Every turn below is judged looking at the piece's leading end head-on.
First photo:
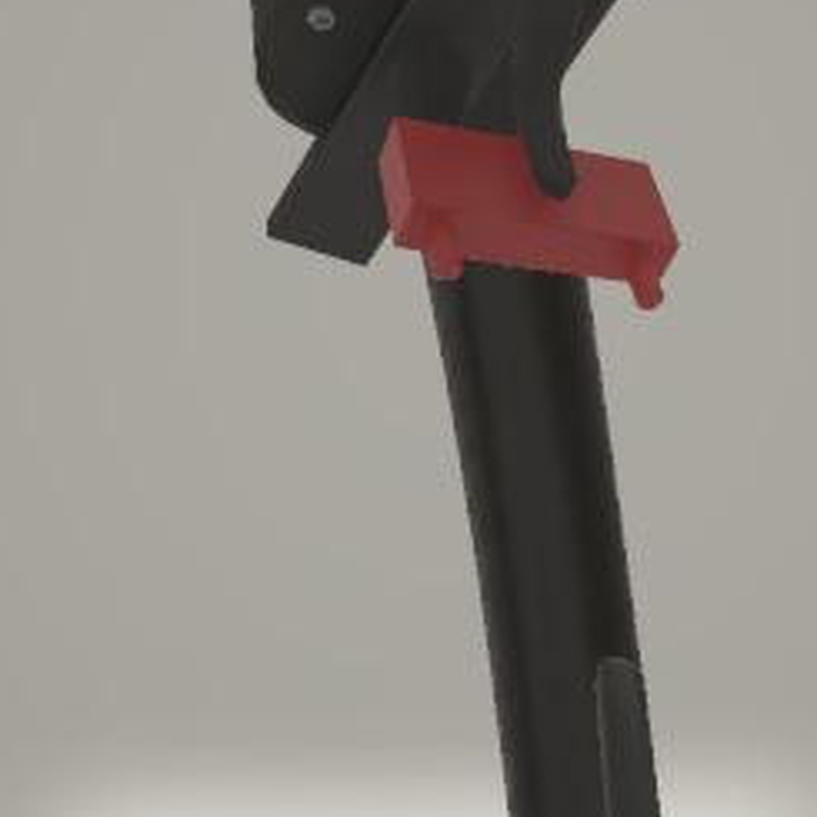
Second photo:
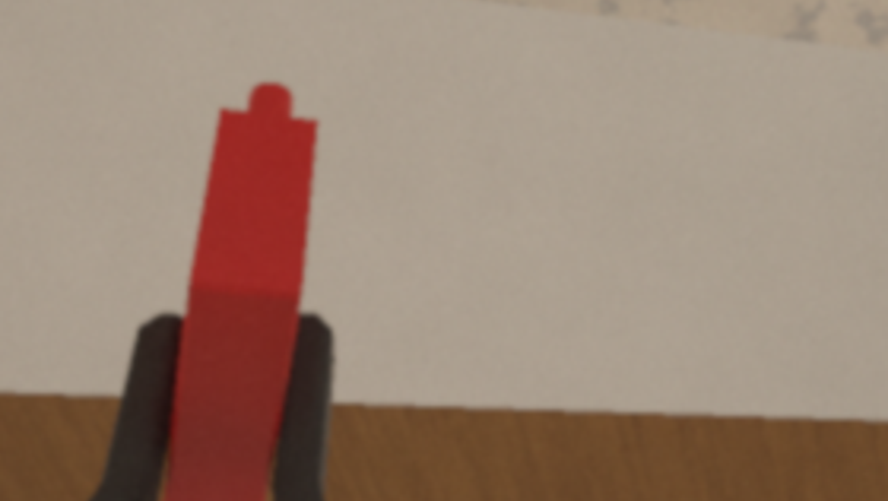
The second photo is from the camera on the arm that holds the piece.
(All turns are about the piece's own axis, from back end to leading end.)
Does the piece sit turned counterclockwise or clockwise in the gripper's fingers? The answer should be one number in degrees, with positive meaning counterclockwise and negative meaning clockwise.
11

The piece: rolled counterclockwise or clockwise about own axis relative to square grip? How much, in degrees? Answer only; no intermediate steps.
Counterclockwise, 11 degrees
